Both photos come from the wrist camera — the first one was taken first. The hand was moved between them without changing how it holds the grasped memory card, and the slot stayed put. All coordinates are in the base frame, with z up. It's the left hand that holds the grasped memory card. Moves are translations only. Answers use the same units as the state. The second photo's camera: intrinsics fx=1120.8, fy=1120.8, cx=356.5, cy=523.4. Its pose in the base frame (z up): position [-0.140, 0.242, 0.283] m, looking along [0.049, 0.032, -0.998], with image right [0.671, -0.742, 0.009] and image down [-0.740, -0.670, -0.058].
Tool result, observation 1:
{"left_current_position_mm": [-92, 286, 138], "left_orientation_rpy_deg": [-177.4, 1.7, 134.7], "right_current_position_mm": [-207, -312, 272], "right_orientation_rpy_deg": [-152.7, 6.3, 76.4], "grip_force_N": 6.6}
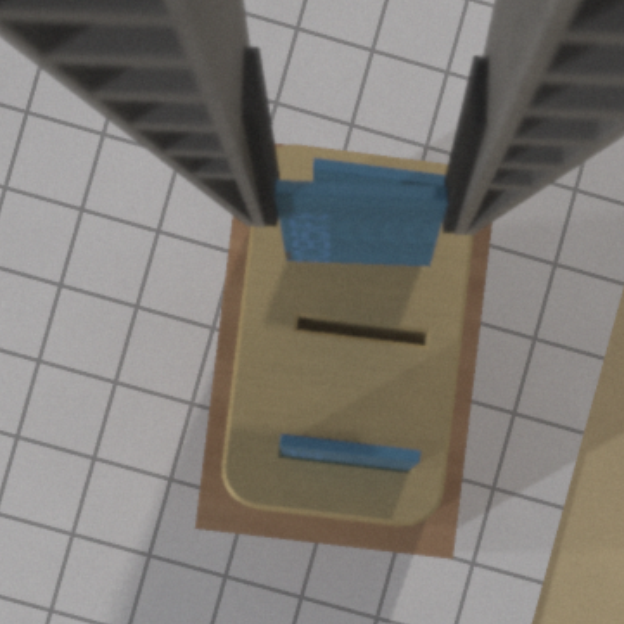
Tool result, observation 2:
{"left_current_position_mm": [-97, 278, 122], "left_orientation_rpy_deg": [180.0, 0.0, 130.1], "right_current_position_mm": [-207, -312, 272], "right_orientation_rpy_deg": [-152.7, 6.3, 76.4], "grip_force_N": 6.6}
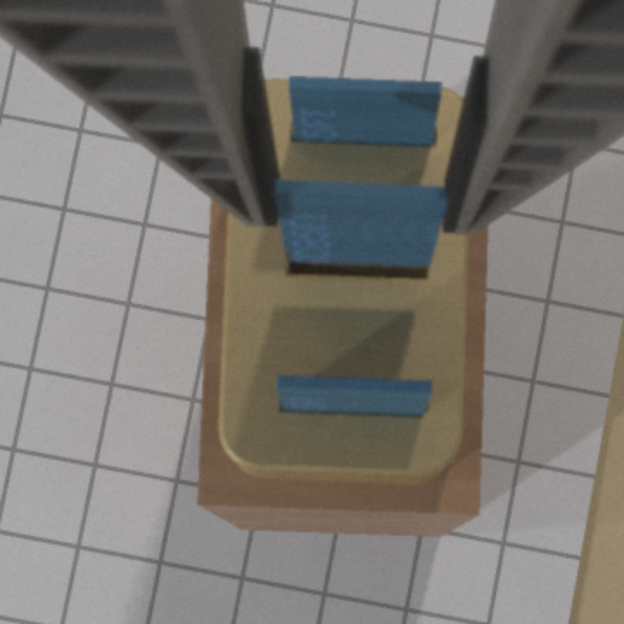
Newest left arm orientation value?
[180.0, 0.0, 130.1]
